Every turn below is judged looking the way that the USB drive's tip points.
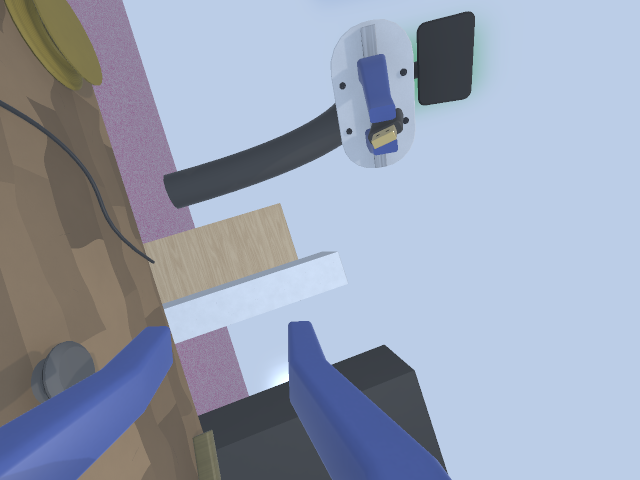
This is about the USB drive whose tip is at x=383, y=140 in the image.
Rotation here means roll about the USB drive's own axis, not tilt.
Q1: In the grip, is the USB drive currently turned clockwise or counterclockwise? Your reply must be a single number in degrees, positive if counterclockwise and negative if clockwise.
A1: -18.3

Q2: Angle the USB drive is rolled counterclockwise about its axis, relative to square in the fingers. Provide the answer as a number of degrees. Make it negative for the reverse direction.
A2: -18.3
